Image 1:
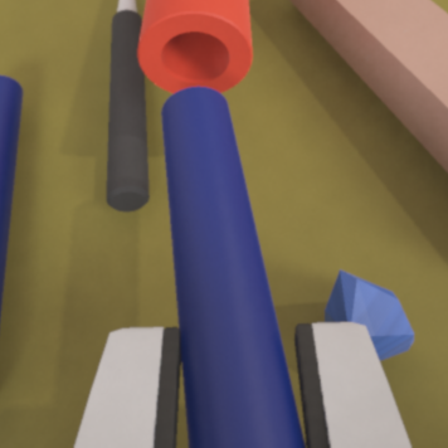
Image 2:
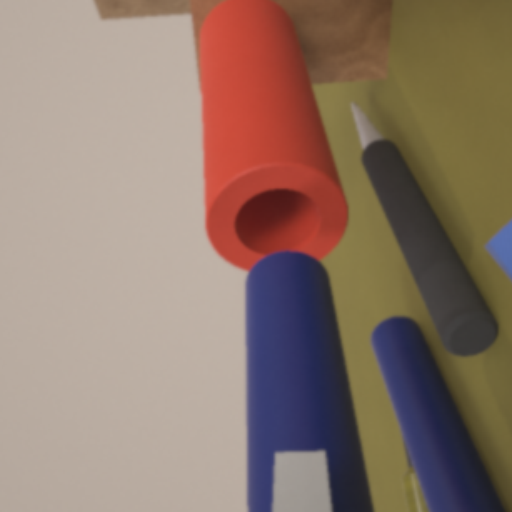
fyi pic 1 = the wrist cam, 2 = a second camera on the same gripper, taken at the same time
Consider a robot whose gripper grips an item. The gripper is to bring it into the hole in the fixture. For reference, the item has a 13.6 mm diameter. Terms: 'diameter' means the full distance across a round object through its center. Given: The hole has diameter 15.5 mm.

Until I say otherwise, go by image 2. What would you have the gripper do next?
Tilt the item's back end 2° to the right and 8° away from the viewer, pivoting on its tip. Then slide it straight in.
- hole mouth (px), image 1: (195, 58)
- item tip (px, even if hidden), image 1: (194, 108)
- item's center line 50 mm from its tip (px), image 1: (235, 373)
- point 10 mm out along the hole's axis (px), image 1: (193, 90)
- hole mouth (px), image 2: (277, 223)
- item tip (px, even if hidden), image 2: (287, 282)
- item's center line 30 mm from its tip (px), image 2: (302, 428)
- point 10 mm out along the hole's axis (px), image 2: (284, 261)
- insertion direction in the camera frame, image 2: [-0.11, -0.59, 0.80]
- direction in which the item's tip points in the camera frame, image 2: [-0.06, -0.48, 0.87]
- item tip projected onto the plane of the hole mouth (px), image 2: (277, 221)
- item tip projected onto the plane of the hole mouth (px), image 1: (196, 58)
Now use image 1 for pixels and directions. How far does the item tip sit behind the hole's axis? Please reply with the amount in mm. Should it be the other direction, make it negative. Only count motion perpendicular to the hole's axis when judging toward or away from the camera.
-0.1
